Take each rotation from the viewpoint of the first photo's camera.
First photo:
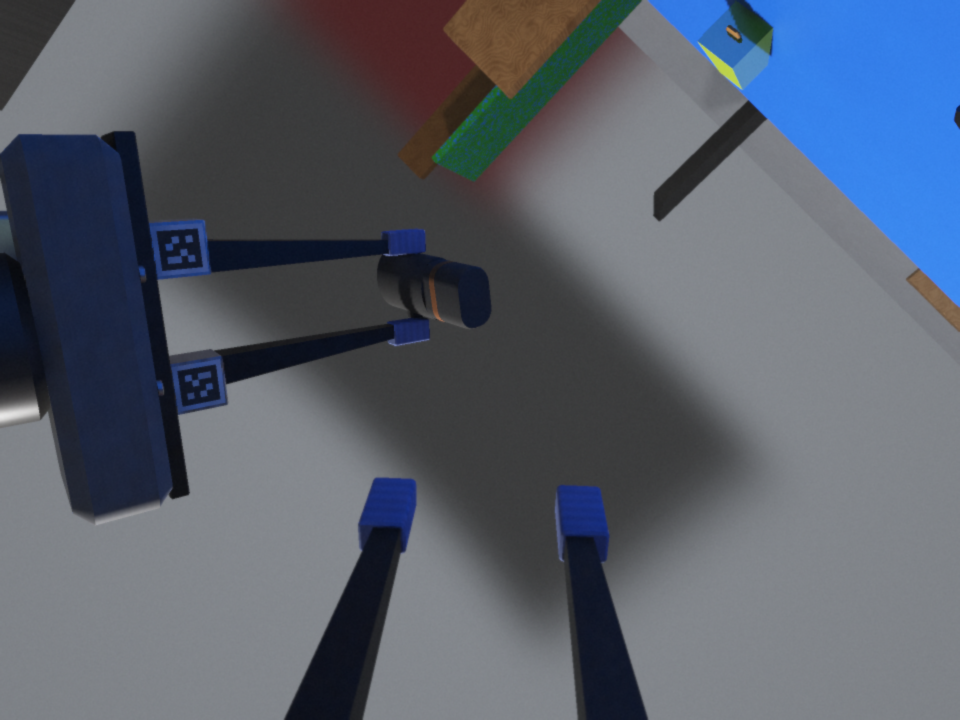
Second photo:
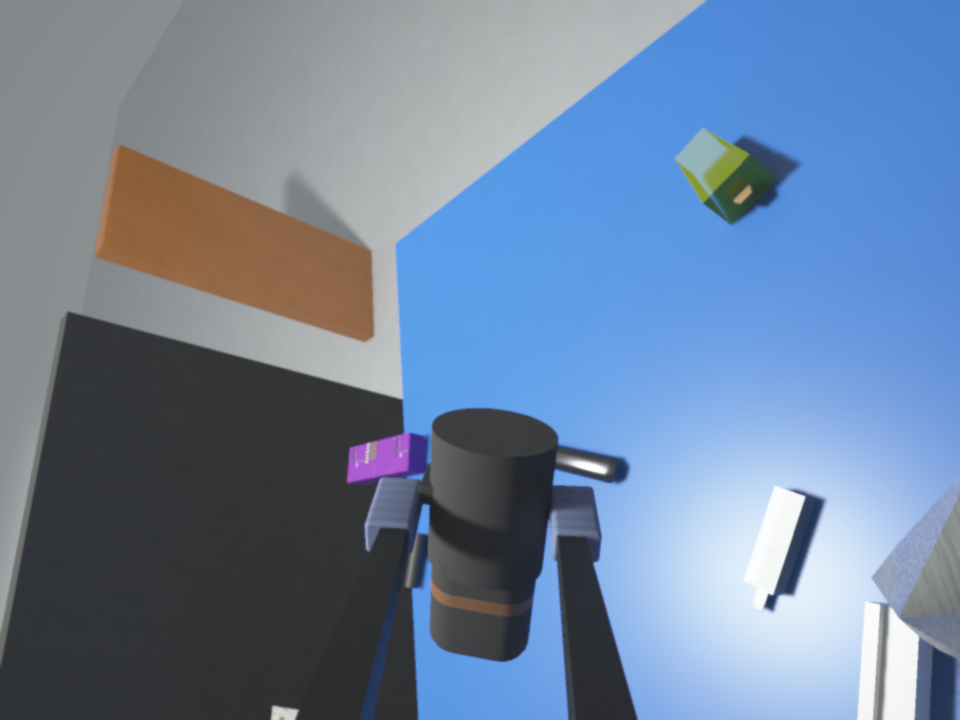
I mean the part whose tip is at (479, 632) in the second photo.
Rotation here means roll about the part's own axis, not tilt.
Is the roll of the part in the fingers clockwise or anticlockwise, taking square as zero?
Anticlockwise
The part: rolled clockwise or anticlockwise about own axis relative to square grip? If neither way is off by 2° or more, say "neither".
Anticlockwise
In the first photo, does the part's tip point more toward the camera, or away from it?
Toward
